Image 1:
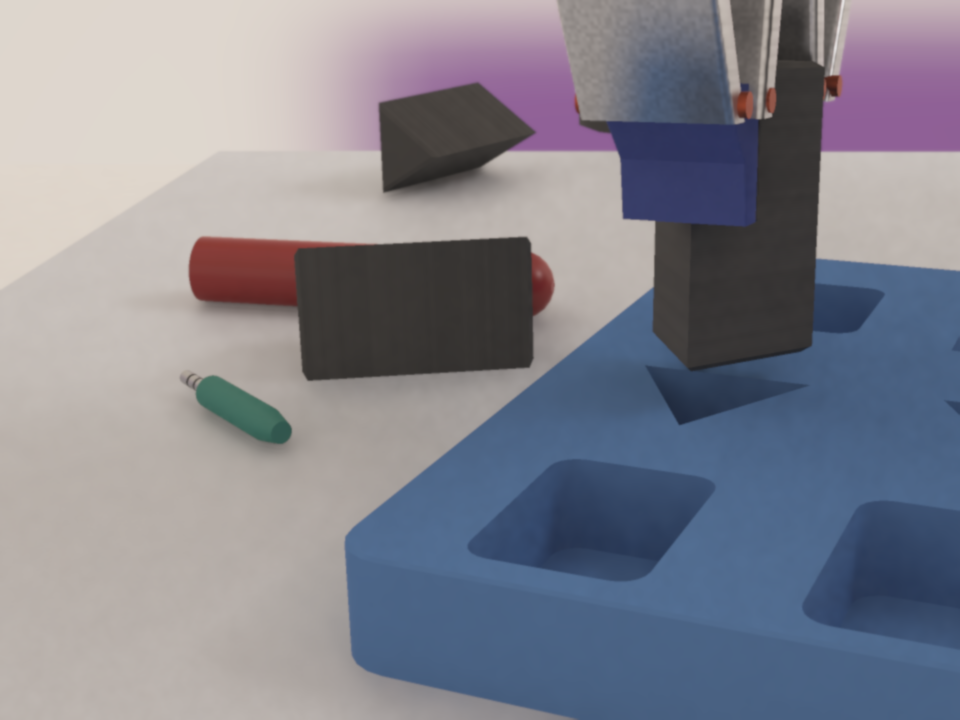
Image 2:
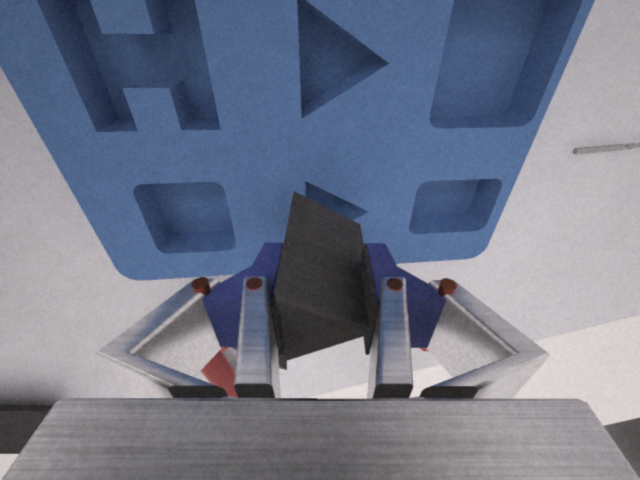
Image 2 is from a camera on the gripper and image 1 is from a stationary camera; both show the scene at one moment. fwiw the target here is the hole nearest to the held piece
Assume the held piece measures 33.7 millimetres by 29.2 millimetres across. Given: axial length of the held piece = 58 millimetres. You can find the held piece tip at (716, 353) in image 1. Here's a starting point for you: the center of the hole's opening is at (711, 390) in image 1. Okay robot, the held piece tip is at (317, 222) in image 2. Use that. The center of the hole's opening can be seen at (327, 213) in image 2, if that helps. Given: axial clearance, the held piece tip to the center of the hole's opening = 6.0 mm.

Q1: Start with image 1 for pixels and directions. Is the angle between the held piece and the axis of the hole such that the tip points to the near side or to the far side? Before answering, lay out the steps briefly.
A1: Tip at (716, 353)
20 mm back along its center line: (719, 254)
If it were straight, that would be at (718, 257)
The difference has a component of 2.9 px to the far side
At about 1.33 px/mm, that's 2.9 / 1.33 = 2.2 mm
Its rear end leans asin(2.2 / 20) = 6° that way, so its tip points to the near side
Answer: near side

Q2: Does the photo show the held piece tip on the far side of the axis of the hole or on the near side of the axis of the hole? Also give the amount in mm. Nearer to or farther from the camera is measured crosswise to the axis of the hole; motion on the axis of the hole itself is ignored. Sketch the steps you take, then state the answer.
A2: Image 1: tip at (716, 353), hole at (711, 390)
Image 2: tip at (317, 222), hole at (327, 213)
Let g be the gap along the axis, d the offset away from image 1's camera, and s the offset to the right in image 1
s ≈ 0.9 mm
In image 1 it looks 7.4 mm out along the axis: 0.94 g + 0.34 d = 7.4
In image 2 it looks -5.3 mm across the axis (right is positive): -0.99 d - 0.1 s = -5.3
Solving: g = 6.0 mm, d = 5.3 mm
Answer: far side, 5.3 mm

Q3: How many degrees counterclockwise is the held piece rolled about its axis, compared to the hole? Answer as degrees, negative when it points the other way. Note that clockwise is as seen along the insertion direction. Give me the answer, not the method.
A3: 0

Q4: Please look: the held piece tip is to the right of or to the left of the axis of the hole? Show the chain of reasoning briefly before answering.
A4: Tip at (716, 353), hole at (711, 390)
Gap along the axis ≈ 6.0 mm
Pushed straight in, it lands at (716, 382)
Its miss has a component of 4.7 px right
Scale that way ≈ 5.06 px/mm
Offset = 4.7 / 5.06 = 0.9 mm
Answer: right
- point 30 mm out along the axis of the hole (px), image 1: (714, 244)
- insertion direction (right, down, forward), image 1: [0.03, 0.95, 0.33]
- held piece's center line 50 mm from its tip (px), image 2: (313, 312)
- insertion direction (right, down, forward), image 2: [-0.11, -0.58, 0.81]
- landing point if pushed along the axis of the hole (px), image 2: (316, 215)
